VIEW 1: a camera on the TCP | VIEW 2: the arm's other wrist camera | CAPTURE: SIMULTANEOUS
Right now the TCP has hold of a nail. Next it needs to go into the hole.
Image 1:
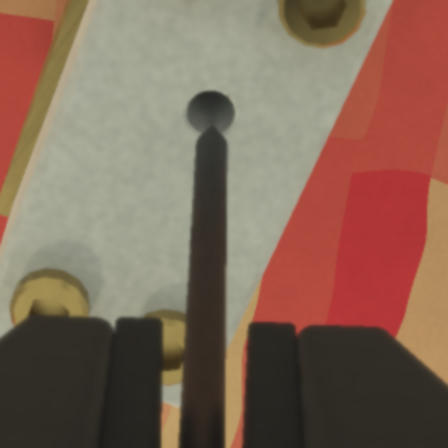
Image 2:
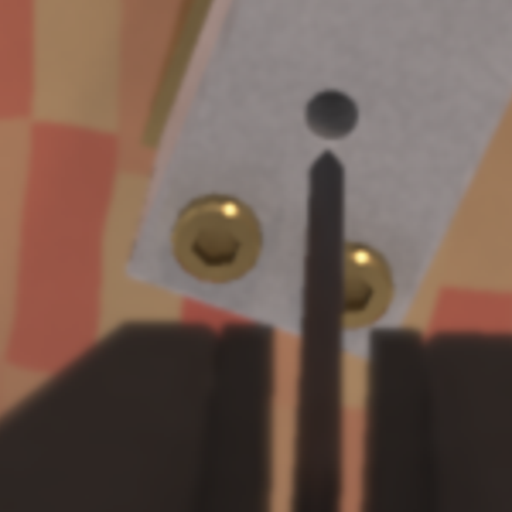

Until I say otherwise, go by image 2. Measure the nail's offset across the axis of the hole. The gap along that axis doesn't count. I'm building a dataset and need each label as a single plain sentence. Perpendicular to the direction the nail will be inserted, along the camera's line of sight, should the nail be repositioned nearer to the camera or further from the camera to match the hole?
It should be repositioned nearer to the camera.
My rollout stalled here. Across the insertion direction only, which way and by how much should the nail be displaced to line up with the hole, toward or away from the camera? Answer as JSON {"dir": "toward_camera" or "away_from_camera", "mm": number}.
{"dir": "toward_camera", "mm": 1}
